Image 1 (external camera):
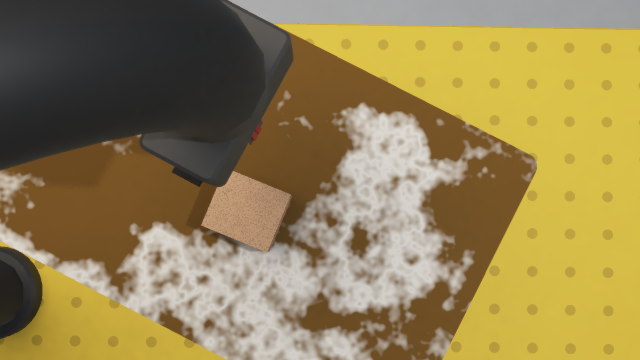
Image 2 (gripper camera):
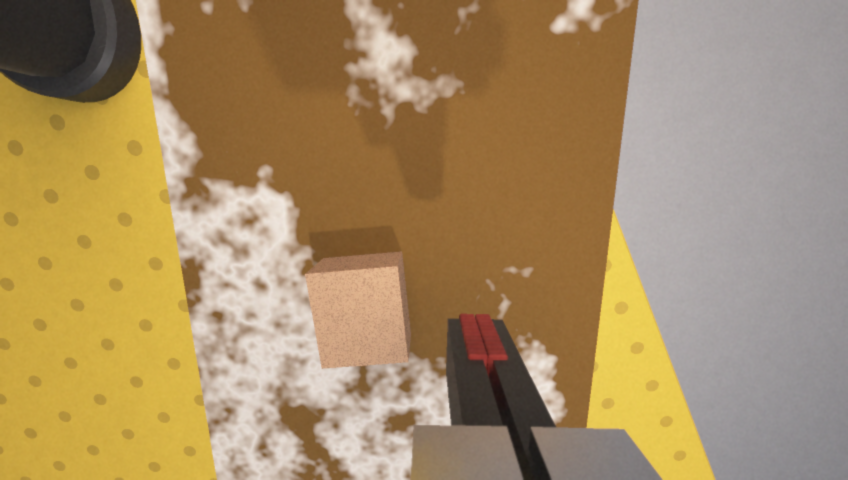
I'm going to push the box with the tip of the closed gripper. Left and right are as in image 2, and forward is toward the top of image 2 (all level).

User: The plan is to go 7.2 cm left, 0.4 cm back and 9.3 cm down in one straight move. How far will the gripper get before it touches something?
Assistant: About 9.6 cm
